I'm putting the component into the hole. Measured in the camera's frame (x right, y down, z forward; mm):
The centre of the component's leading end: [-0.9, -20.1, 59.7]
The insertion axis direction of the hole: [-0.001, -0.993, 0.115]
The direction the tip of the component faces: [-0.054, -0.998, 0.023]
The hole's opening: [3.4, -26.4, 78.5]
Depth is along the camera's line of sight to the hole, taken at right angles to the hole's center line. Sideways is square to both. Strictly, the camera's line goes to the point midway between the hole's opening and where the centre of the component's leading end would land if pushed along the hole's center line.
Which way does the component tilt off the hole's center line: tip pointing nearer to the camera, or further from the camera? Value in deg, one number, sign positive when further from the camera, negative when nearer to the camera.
-5.4

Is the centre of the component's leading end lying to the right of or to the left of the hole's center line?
Left

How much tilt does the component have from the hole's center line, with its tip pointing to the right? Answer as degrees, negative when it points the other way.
-2.9

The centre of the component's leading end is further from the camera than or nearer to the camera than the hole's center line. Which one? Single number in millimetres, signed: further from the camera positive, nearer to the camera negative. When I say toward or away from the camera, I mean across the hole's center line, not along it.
-18
